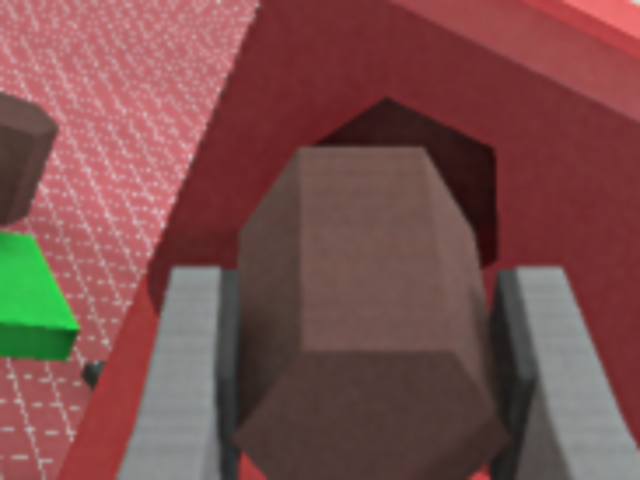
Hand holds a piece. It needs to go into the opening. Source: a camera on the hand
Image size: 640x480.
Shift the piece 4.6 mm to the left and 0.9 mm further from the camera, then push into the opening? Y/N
No. That move goes the wrong way. Tilt the piece's tail end 9° to the left and 16° nearer to the camera, pivoting on its leading end. Roll it 23° clockwise, as seen from its tail end. Shift the piece 4.6 mm to the right and 0.9 mm further from the camera. Then slide it straight in.
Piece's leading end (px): [356, 232]
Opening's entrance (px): [394, 211]
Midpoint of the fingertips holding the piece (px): [363, 336]
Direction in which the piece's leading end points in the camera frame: [-0.01, -0.68, 0.74]
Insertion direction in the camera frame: [0.12, -0.44, 0.89]
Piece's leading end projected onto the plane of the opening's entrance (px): [362, 200]
